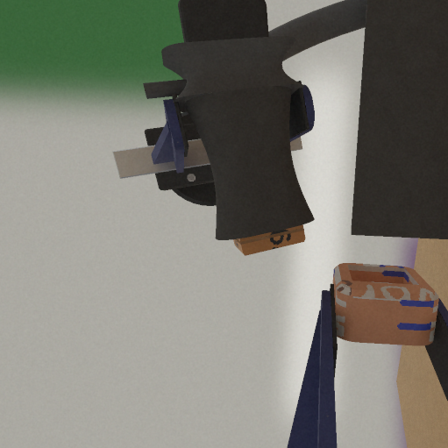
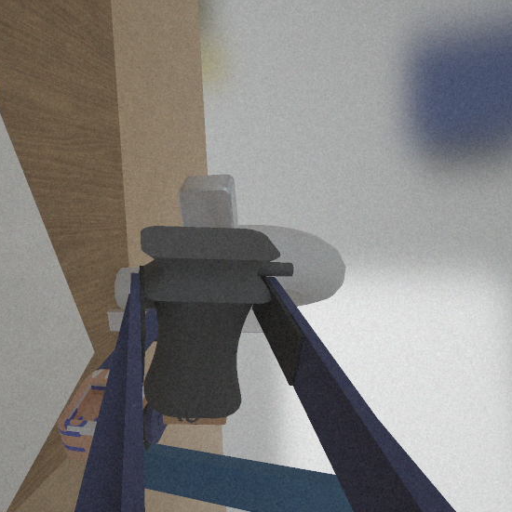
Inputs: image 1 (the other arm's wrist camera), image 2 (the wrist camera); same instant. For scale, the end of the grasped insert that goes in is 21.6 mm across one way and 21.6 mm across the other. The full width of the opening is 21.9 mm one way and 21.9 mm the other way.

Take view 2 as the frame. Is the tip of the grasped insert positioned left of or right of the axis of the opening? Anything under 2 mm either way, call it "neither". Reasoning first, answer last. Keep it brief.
Tip at (190, 402), opening at (102, 401)
Gap along the axis ≈ 7.0 mm
Pushed straight in, it lands at (193, 417)
Its miss has a component of 85.2 px right
Scale that way ≈ 2.54 px/mm
Offset = 85.2 / 2.54 = 33.5 mm
Answer: right

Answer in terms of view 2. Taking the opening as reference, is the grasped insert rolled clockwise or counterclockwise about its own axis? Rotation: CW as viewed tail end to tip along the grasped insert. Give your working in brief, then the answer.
Across its tip, its midline runs from (162, 402) to (218, 403)
Matched to the opening, that would run from (163, 395) to (218, 409)
So it's rolled about 19° counterclockwise
Answer: counterclockwise

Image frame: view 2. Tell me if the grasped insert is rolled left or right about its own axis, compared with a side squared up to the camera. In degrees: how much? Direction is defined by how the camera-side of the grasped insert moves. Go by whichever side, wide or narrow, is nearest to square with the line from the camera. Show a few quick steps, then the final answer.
Across its tip, its midline runs from (162, 402) to (218, 403)
Square to the camera, that would run from (163, 398) to (218, 407)
So it's rolled about 11° right
Answer: right, 11°

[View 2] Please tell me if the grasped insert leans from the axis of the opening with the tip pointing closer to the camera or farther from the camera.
farther

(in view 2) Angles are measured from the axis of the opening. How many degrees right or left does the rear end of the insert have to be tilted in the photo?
12° left.

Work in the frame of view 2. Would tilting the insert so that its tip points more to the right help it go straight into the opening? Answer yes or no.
yes

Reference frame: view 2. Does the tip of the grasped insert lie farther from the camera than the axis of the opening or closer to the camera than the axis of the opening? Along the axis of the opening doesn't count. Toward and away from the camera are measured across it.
closer

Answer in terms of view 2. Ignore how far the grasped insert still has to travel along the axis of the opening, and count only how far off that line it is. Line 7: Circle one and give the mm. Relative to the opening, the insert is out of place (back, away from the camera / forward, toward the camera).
Forward, toward the camera, 22.6 mm

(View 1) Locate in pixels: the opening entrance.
(380, 274)

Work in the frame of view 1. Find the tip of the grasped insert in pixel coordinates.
(268, 244)

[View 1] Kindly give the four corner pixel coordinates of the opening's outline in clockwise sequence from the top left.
(347, 264), (404, 268), (419, 284), (352, 280)

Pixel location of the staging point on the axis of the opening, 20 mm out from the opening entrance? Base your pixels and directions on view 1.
(386, 217)

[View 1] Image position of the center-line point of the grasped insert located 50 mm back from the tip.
(239, 99)

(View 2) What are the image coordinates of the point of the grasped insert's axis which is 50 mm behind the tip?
(202, 282)

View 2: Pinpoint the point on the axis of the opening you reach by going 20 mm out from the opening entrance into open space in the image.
(91, 361)

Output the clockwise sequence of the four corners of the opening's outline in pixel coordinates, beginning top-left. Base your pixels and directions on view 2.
(90, 383), (134, 385), (116, 423), (67, 418)

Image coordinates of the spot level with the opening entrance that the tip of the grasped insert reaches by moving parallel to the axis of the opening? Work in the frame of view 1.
(268, 263)

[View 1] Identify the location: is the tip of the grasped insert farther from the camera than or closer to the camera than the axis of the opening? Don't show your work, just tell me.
farther

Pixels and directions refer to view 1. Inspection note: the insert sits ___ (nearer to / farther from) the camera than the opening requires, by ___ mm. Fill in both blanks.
Farther from, 3.4 mm
